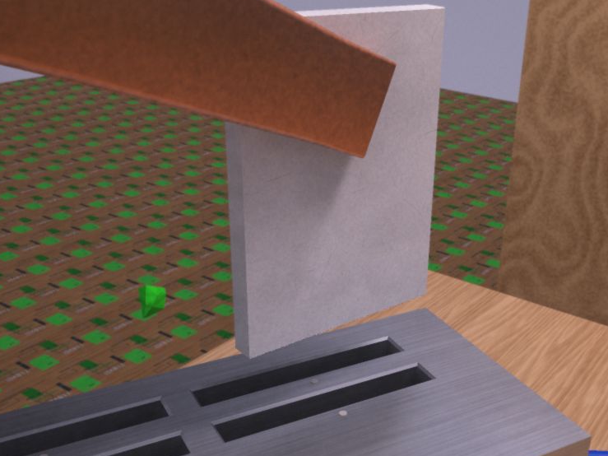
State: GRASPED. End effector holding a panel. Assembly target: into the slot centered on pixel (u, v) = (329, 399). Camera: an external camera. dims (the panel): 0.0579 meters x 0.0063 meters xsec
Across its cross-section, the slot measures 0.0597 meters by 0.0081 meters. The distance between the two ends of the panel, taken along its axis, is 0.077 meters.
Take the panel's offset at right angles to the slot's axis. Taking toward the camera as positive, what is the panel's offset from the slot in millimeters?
-9.8 mm

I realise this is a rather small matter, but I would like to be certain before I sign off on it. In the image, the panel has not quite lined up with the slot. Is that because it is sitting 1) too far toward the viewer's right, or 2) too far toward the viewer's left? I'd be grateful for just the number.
1

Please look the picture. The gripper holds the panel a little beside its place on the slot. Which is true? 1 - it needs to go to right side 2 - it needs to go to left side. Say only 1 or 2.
2

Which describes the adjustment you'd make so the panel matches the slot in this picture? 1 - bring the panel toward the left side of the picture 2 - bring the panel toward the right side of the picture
1

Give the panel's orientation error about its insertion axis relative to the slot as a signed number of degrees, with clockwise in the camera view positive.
-10°
